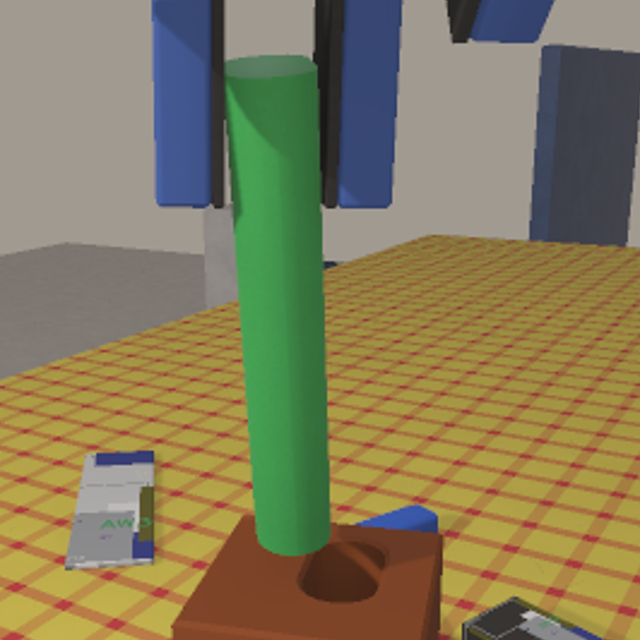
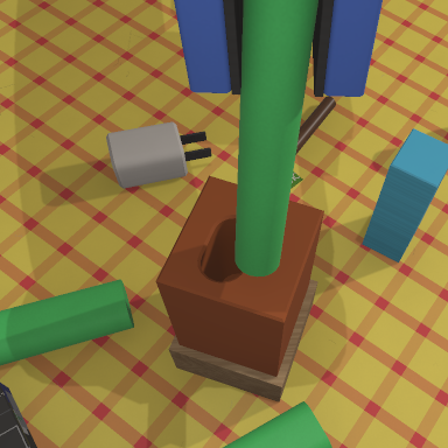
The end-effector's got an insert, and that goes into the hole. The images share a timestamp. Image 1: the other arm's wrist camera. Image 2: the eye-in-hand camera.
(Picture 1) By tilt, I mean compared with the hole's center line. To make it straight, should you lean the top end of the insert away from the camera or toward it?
away

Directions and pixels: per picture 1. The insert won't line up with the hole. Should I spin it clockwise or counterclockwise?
Spin it 18° clockwise.

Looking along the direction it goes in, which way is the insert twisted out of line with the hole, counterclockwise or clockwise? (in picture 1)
It's twisted 18° counterclockwise out of line.

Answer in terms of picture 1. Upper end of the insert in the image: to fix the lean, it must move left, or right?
right

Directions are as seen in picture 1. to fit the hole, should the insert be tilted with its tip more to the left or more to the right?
left

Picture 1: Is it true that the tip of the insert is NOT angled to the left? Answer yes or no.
yes

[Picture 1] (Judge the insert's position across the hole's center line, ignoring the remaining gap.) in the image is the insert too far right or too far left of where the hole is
too far left

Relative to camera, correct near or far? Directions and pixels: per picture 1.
Near
